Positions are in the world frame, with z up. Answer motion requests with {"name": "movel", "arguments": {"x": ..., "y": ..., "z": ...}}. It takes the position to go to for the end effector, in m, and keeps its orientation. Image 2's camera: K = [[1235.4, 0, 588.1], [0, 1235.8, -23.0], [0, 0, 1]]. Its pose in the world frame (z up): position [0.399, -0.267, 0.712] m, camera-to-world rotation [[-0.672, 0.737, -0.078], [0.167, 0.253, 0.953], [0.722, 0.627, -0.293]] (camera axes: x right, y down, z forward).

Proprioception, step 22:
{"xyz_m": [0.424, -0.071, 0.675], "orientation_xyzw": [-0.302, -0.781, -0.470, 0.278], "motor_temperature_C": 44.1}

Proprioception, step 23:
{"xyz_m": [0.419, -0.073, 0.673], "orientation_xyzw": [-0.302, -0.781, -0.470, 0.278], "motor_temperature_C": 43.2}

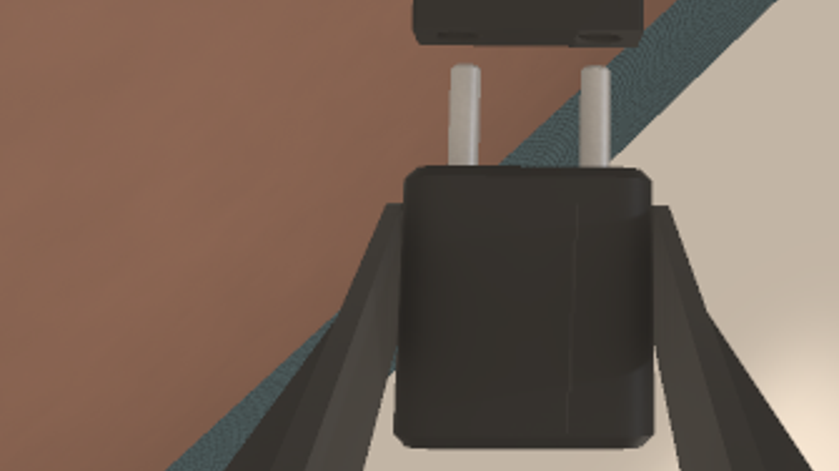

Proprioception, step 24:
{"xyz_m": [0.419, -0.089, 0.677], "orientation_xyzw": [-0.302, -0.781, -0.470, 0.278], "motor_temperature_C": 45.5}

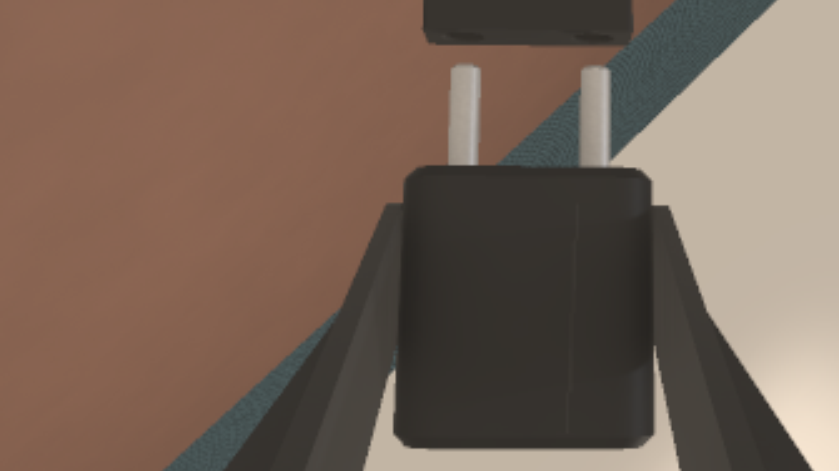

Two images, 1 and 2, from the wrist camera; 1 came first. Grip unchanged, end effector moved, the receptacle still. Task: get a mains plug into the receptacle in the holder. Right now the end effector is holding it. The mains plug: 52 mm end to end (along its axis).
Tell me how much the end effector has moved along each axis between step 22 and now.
[-0.005, -0.018, 0.002]
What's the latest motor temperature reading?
45.5 C
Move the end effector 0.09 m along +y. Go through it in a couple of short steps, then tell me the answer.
Now at [0.419, -0.089, 0.677]
Move by [0.000, 0.090, 0.000]
x: 0.419 + 0.000 = 0.419
y: -0.089 + 0.090 = 0.001
z: 0.677 + 0.000 = 0.677
Answer: {"name": "movel", "arguments": {"x": 0.419, "y": 0.001, "z": 0.677}}
